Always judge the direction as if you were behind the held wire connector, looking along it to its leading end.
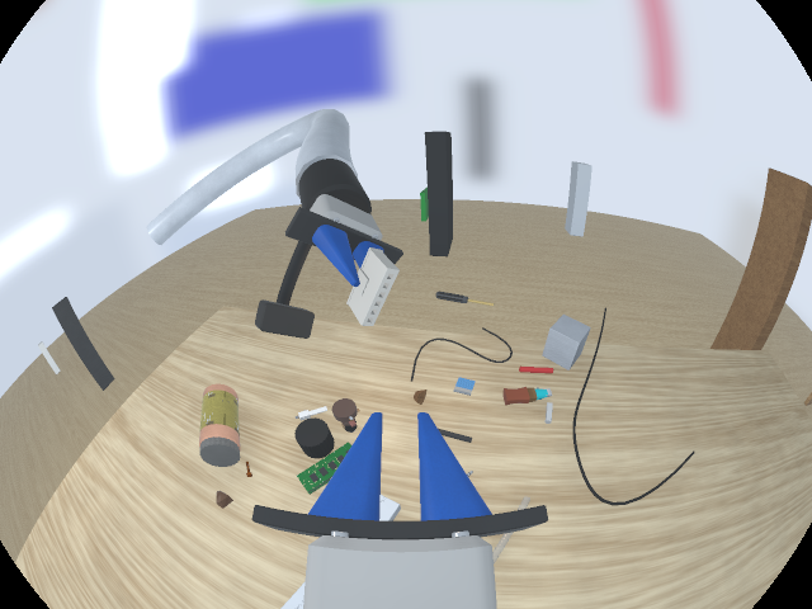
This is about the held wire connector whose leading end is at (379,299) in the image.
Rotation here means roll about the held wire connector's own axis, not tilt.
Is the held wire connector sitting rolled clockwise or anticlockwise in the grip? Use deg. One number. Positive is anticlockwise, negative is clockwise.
-9

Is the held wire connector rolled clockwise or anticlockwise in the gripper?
Clockwise
